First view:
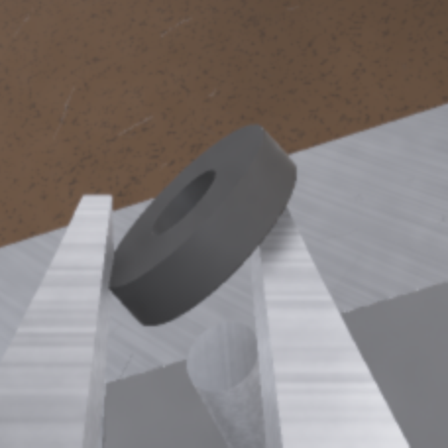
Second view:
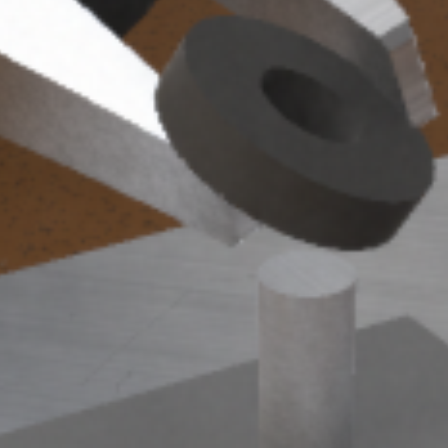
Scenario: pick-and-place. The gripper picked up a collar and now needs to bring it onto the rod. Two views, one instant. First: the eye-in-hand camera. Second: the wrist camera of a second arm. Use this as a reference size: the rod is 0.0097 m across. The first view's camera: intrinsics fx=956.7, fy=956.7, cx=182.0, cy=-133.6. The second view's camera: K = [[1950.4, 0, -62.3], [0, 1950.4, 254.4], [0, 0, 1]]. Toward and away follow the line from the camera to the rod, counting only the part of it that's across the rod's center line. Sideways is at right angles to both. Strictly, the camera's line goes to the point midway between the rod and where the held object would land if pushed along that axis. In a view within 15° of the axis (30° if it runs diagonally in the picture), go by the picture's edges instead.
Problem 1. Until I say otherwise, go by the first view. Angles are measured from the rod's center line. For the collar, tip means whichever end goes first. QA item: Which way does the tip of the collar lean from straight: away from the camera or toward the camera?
The tip leans 27° toward the camera.

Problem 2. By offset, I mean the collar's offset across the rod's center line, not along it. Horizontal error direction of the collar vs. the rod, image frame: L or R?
R

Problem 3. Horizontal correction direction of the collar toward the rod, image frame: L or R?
L

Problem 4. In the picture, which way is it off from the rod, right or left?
right

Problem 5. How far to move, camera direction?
1.2 mm toward the camera.

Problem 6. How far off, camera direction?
1.2 mm too far from the camera.

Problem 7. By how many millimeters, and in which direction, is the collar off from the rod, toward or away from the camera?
1.2 mm away from the camera

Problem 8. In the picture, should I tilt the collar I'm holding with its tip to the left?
Yes

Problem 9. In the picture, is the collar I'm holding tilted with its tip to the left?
No
